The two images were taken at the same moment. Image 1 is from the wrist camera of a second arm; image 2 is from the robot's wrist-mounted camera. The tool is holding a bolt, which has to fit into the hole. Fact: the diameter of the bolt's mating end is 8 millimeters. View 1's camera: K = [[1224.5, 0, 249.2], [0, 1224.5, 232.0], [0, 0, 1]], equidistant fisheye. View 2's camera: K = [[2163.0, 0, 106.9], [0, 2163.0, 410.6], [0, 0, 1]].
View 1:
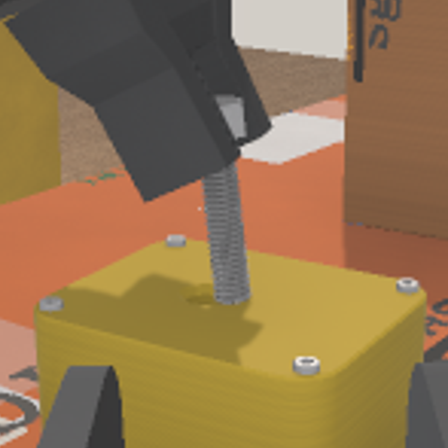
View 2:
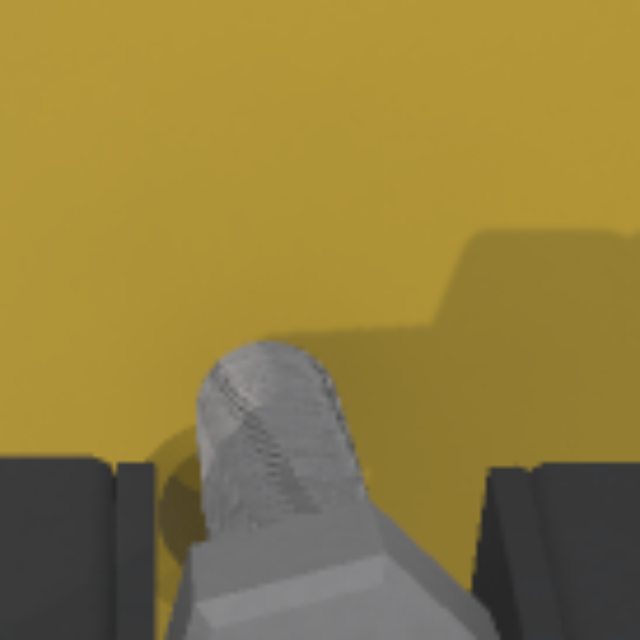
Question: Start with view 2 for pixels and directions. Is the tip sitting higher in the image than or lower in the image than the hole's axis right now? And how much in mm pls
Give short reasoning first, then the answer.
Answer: Tip at (266, 407), hole at (232, 522)
Gap along the axis ≈ 0.5 mm
Pushed straight in, it lands at (265, 405)
Its miss has a component of 117.4 px toward the top of the picture
Scale that way ≈ 17.5 px/mm
Offset = 117.4 / 17.5 = 6.7 mm
So: 6.7 mm higher
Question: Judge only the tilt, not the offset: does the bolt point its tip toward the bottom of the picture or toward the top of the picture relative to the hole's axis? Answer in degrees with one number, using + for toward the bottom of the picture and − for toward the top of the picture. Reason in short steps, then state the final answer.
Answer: Tip at (266, 407)
30 mm back along its center line: (308, 614)
If it were straight, that would be at (299, 540)
The difference has a component of 74.8 px toward the bottom of the picture
At about 23.09 px/mm, that's 74.8 / 23.09 = 3.2 mm
Its back end leans asin(3.2 / 30) = 6° that way, so its tip points toward the top of the picture
So: -6
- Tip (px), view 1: (233, 297)
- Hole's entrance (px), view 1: (205, 293)
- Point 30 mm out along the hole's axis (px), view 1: (204, 157)
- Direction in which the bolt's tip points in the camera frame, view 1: [0.10, 0.95, 0.30]
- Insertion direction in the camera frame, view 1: [0.00, 0.95, 0.31]
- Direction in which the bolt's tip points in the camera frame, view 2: [0.01, -0.29, 0.96]
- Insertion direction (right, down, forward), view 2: [0.03, -0.19, 0.98]
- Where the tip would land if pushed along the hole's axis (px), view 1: (233, 300)
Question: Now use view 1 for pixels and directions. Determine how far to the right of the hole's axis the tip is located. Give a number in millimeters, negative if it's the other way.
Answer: +5.9
